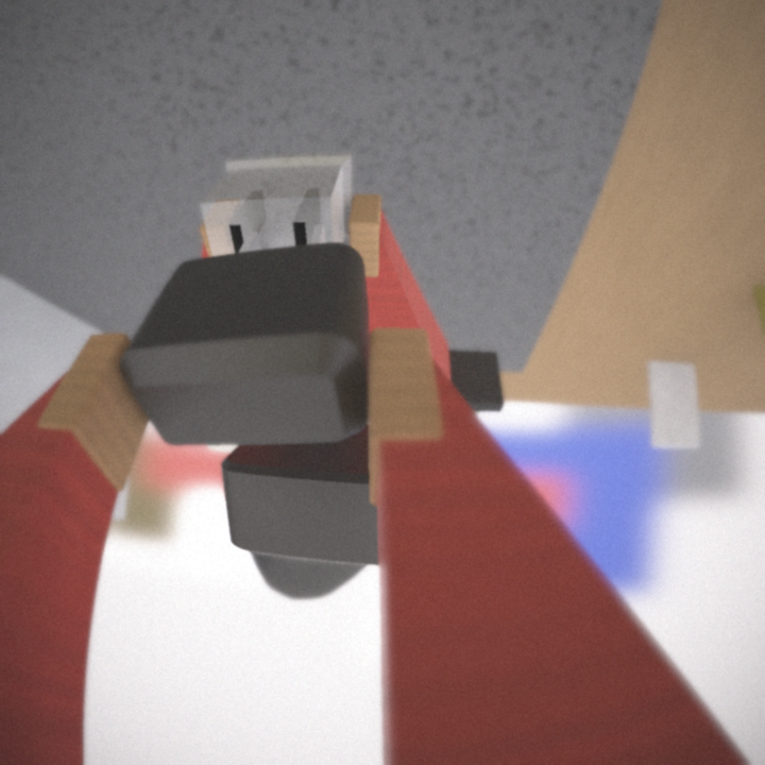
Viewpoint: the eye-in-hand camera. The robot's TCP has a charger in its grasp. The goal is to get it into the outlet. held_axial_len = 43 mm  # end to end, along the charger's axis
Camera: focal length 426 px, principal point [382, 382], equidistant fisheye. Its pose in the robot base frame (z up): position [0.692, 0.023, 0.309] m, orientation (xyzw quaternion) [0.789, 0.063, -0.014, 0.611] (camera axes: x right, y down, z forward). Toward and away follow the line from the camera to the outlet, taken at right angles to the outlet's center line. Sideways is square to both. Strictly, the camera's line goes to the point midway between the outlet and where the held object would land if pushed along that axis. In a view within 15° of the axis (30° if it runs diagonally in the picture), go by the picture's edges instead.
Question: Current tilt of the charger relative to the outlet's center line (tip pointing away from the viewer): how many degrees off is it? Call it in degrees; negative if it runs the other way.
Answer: +4.5
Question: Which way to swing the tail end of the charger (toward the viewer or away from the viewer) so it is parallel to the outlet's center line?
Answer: away
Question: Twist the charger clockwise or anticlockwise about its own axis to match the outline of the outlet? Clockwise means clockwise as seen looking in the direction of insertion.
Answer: clockwise
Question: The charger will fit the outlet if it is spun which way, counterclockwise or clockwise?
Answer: clockwise
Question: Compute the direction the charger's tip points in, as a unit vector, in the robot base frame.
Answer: [-0.07, -0.51, -0.86]
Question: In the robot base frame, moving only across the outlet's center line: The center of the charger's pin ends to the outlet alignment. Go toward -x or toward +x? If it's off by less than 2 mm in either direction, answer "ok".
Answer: -x
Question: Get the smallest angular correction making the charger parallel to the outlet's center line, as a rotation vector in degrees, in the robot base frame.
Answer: [4, -3, 1]
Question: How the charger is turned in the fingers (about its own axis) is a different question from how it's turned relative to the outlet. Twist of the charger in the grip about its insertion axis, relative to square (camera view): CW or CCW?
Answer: CCW
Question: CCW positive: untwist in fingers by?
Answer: -4.9°
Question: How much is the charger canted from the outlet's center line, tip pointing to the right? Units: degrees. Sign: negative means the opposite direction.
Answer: -1.4
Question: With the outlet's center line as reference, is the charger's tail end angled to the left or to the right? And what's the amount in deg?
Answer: 1.4 degrees right
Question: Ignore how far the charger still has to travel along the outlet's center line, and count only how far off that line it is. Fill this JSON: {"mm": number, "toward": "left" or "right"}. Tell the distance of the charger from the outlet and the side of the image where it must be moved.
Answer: {"mm": 3.8, "toward": "left"}
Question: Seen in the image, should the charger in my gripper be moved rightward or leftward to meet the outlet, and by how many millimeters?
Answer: Leftward, 3.8 mm
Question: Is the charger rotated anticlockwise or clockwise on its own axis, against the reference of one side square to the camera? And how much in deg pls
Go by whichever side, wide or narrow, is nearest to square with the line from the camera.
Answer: 27.3 degrees anticlockwise
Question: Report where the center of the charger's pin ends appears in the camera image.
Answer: [288, 241]
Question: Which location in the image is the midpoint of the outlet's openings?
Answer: [268, 239]
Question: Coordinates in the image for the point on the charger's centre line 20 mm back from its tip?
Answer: [269, 300]
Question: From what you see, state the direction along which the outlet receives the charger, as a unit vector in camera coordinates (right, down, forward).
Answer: [0.03, -0.75, 0.66]
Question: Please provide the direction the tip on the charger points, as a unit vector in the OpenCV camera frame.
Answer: [-0.03, -0.71, 0.70]
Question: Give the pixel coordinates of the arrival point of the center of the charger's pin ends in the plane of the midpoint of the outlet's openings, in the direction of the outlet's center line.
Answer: [289, 239]
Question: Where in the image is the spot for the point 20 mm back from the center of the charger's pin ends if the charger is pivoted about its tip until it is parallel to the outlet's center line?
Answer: [262, 306]
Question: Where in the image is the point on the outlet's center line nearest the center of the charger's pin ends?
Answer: [267, 241]
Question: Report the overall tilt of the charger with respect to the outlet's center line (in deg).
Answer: 4.7
